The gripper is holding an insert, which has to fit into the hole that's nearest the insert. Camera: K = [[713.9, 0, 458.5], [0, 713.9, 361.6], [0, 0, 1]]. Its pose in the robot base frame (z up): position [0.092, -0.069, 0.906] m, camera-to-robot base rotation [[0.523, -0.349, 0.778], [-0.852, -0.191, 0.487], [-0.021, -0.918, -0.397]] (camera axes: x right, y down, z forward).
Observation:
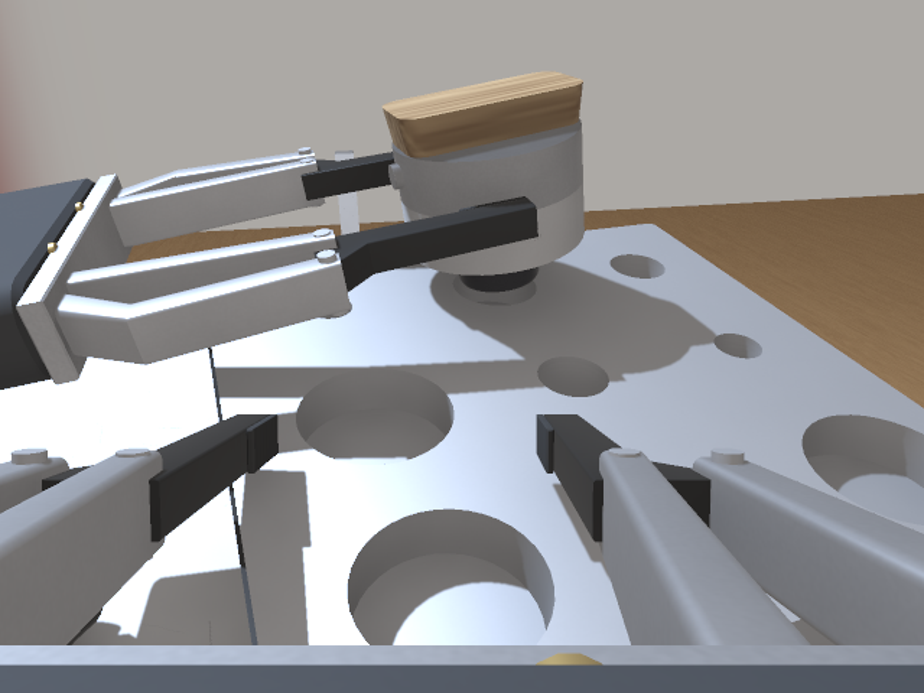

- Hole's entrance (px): (494, 285)
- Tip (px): (499, 274)
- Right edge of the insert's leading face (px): (537, 271)
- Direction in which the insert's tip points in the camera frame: [0.12, 0.84, 0.53]
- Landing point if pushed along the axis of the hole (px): (498, 281)
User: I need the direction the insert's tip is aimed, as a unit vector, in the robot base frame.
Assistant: [0.18, 0.00, -0.98]
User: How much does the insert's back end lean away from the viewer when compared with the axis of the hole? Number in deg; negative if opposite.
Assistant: 0.2
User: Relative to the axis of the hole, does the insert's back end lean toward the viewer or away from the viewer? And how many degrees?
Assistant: Away, 0.2 deg
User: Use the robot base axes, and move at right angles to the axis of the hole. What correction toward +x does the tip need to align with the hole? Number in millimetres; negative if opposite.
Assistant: -3.0
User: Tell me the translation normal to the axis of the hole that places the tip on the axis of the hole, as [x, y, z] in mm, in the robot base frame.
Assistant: [-3.0, -0.1, -0.4]
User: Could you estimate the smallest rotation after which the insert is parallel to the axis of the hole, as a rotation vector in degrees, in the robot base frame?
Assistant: [8, 4, 2]
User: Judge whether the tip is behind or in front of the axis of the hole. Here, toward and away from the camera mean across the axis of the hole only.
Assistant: Behind
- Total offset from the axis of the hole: 3.0 mm
